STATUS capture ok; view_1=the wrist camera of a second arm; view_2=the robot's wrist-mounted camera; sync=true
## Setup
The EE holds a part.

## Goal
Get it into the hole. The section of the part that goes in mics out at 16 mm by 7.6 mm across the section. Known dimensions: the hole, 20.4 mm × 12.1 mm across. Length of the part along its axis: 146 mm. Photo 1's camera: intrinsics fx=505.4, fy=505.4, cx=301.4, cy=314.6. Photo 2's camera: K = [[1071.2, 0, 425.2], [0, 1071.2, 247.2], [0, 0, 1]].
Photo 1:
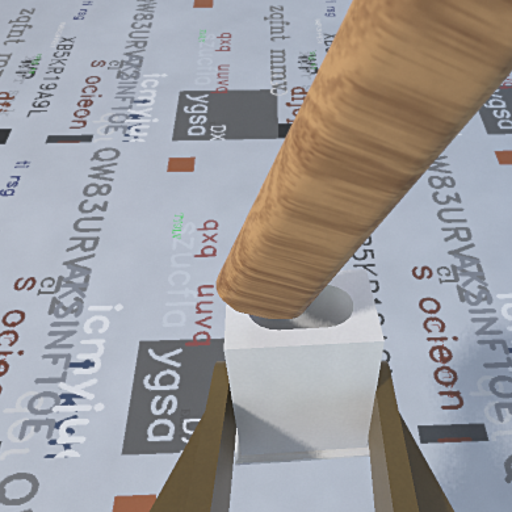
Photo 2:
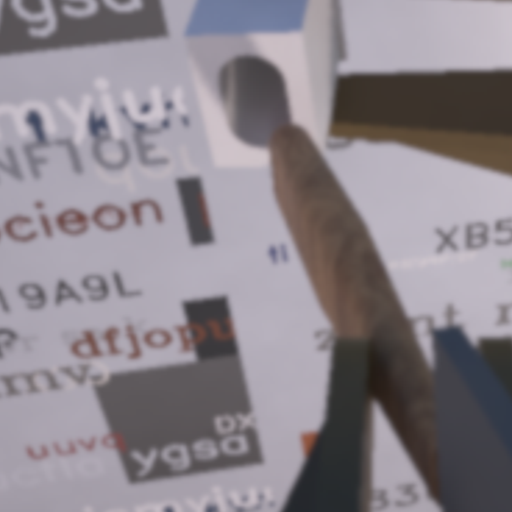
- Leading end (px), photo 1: [255, 304]
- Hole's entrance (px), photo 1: [300, 306]
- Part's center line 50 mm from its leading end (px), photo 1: [417, 61]
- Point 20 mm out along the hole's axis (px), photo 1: [300, 218]
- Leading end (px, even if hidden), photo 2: [289, 161]
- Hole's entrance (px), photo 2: [256, 103]
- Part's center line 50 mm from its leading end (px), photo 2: [339, 258]
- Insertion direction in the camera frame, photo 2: [0.03, -0.69, 0.73]
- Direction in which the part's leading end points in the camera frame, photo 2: [-0.25, -0.34, 0.91]
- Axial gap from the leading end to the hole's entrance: 6 mm
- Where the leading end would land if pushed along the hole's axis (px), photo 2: [294, 140]
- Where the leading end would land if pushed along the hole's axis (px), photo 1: [257, 329]
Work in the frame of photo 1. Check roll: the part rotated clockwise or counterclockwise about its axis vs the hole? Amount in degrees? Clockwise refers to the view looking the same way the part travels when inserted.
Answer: Clockwise, 3 degrees
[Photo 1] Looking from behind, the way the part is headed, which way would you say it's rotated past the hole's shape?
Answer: Clockwise.
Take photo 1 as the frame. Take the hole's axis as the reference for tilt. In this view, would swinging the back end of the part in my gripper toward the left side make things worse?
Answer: No
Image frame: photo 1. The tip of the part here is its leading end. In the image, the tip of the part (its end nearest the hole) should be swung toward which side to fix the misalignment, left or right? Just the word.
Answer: right
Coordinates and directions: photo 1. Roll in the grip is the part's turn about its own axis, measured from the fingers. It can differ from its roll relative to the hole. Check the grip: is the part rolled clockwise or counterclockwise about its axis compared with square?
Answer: Counterclockwise
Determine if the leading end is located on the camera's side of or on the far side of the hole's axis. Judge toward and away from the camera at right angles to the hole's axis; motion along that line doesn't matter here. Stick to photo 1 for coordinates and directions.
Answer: Camera's side
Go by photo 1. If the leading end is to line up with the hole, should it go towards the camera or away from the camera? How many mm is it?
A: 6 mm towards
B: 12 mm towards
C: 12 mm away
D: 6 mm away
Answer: D
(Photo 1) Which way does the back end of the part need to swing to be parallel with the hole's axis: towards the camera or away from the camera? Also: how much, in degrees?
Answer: Away, 19 degrees
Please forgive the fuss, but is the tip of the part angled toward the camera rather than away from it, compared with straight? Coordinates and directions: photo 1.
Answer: No
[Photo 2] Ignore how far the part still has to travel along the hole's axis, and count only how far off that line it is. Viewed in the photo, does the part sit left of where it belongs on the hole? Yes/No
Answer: No
